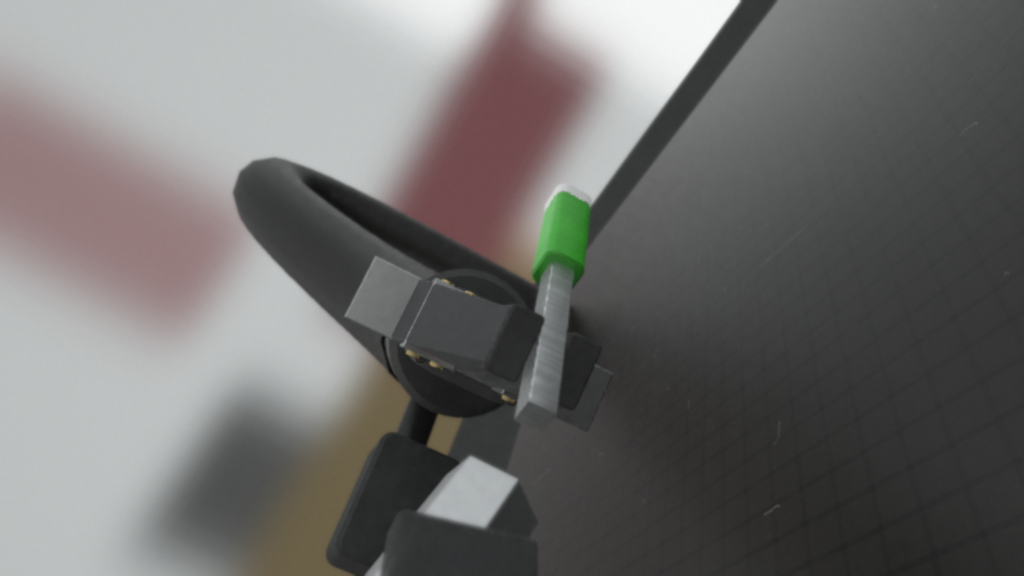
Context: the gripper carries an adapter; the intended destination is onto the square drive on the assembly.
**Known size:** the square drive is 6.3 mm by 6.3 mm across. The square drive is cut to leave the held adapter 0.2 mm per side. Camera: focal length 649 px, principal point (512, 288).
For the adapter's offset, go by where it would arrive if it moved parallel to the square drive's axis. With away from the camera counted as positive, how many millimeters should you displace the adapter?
10.3 mm

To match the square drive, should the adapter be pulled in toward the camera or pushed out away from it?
Pushed out

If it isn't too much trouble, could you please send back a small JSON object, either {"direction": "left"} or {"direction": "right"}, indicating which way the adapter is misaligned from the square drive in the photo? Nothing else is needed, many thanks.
{"direction": "left"}

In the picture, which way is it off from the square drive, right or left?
left

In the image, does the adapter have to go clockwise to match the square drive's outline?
Yes.

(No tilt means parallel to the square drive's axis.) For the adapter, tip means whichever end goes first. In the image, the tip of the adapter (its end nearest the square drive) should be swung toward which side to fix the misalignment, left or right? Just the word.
left

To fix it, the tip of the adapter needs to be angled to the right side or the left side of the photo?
It needs to be angled to the left side.
